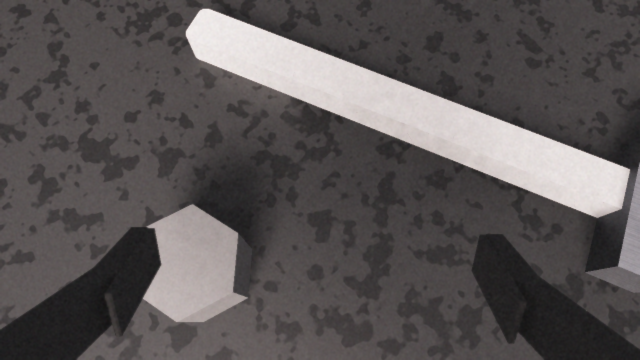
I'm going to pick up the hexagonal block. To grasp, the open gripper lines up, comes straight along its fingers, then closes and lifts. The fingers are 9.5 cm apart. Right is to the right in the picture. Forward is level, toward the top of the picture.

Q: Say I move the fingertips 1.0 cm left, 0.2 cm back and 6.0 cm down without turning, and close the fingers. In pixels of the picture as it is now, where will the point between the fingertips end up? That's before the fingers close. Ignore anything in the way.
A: [293, 276]

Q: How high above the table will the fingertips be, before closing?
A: 2.2 cm

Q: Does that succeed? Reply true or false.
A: false

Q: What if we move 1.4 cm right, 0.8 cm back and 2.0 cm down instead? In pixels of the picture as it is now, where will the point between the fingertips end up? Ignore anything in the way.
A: [359, 282]

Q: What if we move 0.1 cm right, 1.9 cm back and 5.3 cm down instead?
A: [319, 317]

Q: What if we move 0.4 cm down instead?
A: [317, 251]

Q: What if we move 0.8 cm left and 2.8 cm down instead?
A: [294, 261]

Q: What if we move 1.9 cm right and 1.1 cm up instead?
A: [386, 243]

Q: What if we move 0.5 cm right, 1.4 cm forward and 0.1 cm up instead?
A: [331, 205]
